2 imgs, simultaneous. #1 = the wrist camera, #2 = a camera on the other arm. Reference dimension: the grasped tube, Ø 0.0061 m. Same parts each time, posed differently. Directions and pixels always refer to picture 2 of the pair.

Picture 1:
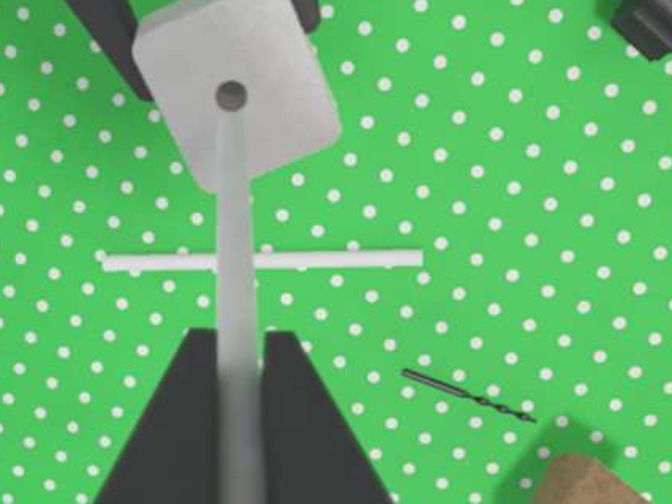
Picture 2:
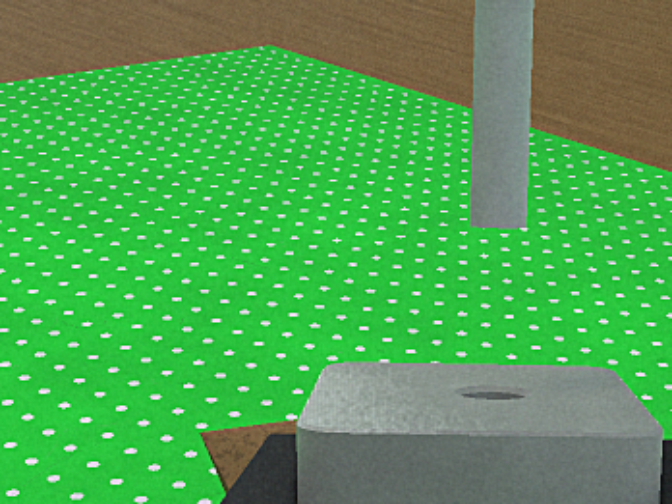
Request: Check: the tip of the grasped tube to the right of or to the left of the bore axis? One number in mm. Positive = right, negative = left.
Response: 0.0

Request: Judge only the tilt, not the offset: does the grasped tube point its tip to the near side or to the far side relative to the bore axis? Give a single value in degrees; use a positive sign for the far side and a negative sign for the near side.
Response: 0

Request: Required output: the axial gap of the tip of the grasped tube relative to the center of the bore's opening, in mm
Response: 18.0

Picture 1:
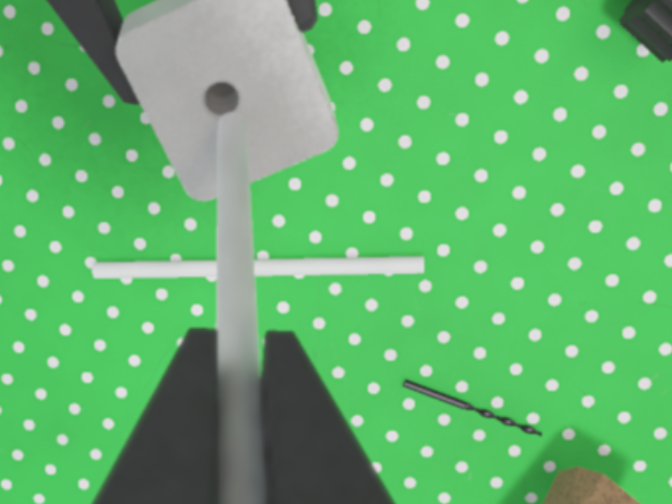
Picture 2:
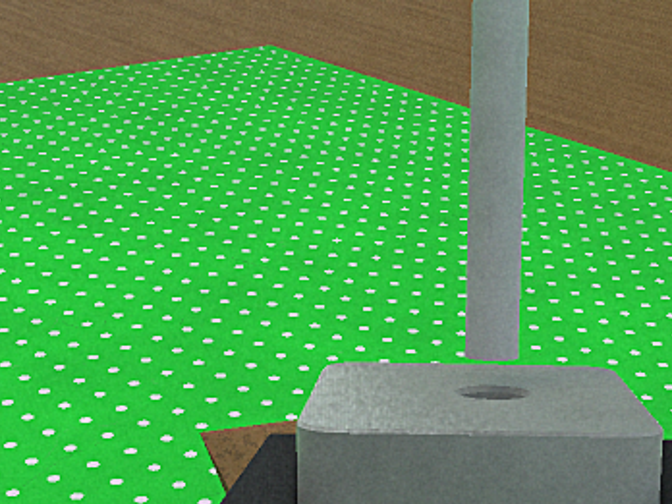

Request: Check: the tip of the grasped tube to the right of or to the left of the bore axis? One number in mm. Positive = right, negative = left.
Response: -0.3

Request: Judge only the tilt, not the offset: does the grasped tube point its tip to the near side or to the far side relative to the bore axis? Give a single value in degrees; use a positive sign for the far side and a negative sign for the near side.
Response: 0

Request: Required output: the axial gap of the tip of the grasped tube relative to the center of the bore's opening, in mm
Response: 3.2

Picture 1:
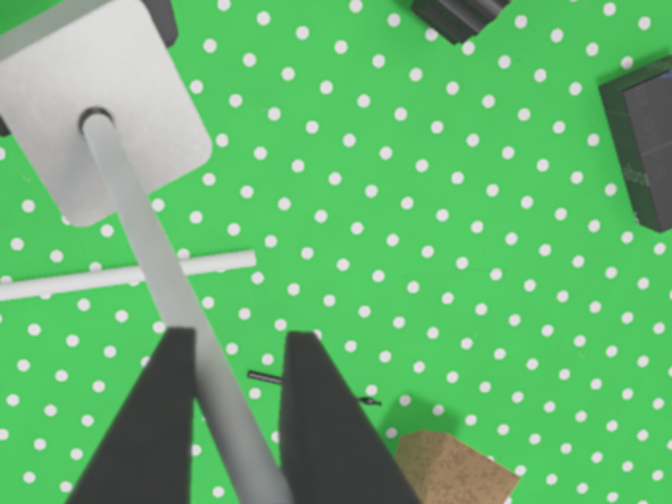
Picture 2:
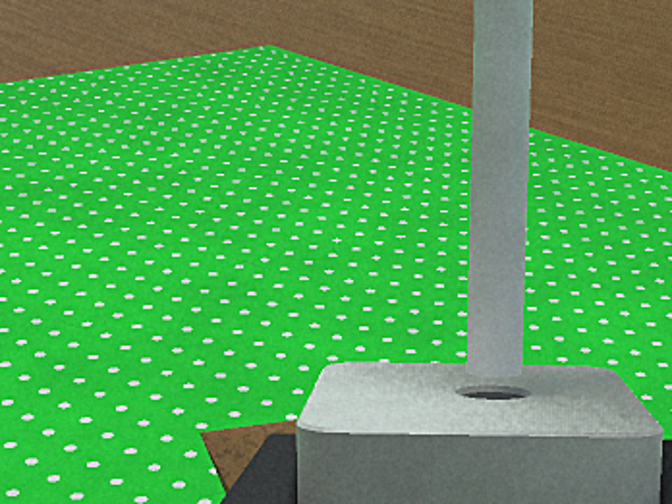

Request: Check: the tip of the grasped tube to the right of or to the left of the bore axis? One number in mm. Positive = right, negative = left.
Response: 0.0

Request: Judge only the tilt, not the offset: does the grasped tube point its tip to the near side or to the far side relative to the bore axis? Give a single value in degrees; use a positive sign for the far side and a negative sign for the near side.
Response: 0

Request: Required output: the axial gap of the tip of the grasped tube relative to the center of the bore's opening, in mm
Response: 2.2

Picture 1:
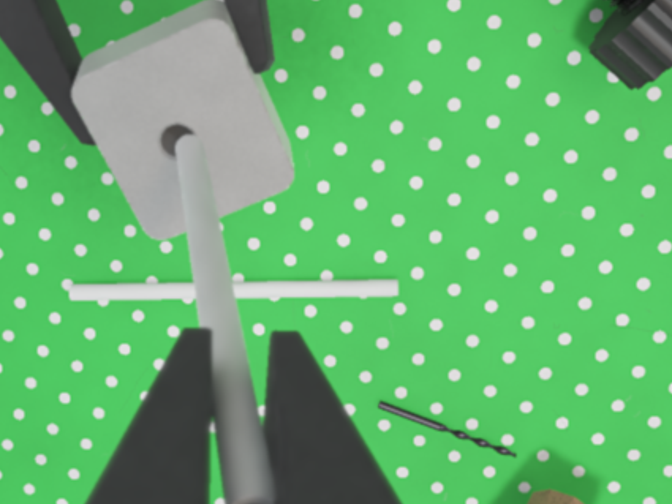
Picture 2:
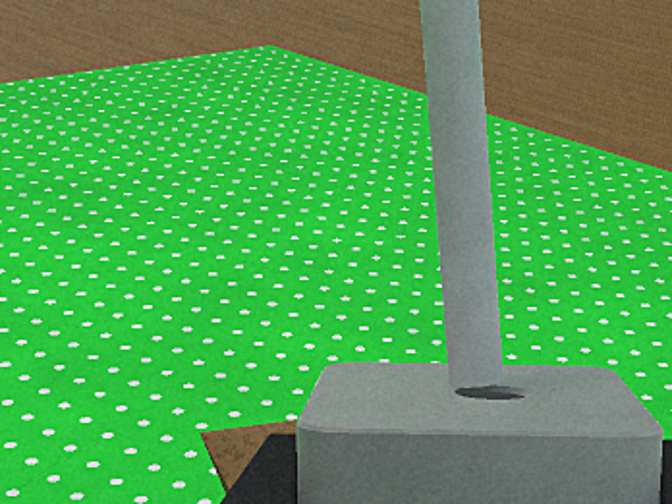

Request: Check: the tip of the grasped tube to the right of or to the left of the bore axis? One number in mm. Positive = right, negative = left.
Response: -1.9

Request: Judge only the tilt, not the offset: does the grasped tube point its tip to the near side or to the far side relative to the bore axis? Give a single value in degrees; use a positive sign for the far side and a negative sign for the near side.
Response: 1

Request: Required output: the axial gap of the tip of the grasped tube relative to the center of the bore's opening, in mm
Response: 0.7
